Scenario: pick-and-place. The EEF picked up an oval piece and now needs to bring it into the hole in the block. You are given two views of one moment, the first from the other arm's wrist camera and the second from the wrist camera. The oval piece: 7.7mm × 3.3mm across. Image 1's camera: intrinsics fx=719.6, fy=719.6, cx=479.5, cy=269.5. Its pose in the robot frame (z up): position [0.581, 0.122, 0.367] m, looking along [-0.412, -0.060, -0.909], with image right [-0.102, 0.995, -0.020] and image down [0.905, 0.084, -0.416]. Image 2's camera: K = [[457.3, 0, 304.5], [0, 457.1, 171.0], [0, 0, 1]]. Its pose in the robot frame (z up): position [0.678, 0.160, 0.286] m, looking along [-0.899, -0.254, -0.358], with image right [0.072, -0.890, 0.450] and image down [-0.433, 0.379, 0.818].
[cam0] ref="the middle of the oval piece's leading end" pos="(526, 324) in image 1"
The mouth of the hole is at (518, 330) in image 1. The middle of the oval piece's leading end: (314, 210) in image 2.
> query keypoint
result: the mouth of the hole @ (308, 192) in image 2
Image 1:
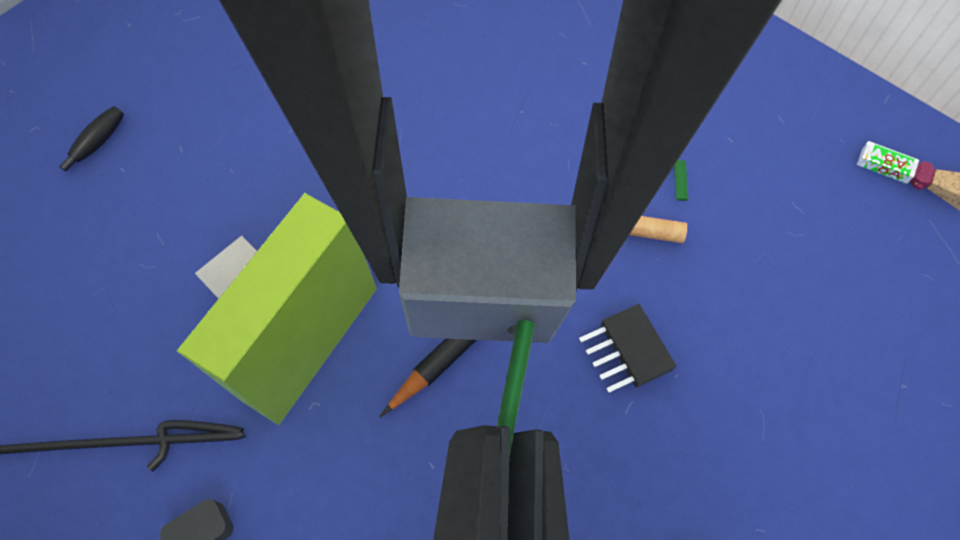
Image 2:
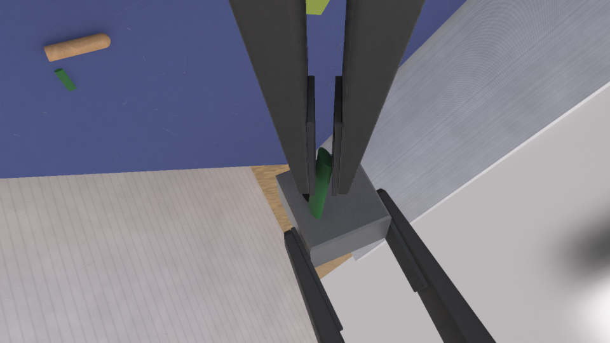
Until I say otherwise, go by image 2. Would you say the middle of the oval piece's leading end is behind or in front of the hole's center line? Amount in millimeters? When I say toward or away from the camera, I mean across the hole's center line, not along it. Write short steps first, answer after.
Image 2: tip at (314, 210), hole at (308, 192)
Image 1: tip at (526, 324), hole at (518, 330)
Let g be the gap along the axis, d the offset away from image 2's camera, and s the offset to the right in image 2
s ≈ 1.9 mm
In image 2 it looks -5.9 mm out along the axis: 0.46 g + 0.89 d - 0.01 s = -5.9
In image 1 it looks -1.1 mm out along the axis: 0.97 g + 0.2 d - 0.1 s = -1.1
Solving: g = 0.5 mm, d = -6.9 mm
So: In front, 6.9 mm

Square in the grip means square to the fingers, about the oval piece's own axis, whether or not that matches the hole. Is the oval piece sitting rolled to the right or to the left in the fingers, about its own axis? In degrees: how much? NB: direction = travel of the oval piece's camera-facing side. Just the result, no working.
Right, 26°

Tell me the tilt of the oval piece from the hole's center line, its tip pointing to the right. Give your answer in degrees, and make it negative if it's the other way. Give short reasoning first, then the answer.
Tip at (314, 210)
20 mm back along its center line: (322, 174)
If it were straight, that would be at (313, 181)
The difference has a component of 9.2 px to the right
At about 3.36 px/mm, that's 9.2 / 3.36 = 2.7 mm
Its tail end leans asin(2.7 / 20) = 8° that way, so its tip points to the left
So: -8

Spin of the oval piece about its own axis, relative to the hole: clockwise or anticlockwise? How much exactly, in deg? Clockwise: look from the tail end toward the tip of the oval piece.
0°

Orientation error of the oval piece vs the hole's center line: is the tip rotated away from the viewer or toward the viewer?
Toward

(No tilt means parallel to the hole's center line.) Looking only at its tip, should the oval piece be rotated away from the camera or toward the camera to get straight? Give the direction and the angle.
Away from the camera, 7°

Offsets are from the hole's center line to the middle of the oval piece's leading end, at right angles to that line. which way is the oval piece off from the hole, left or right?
right

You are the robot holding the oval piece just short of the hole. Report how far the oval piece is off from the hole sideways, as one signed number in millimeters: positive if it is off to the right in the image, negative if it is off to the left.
+1.9 mm
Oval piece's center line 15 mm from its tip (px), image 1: (509, 405)
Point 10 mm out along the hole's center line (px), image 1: (517, 381)
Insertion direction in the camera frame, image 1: [0.04, -0.95, 0.30]
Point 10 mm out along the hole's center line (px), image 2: (307, 178)
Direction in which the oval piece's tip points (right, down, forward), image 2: [-0.10, 0.60, 0.79]
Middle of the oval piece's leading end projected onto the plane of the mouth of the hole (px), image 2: (314, 210)
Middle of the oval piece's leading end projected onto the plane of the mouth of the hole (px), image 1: (526, 321)

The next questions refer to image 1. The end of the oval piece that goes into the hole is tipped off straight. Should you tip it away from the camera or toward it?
away
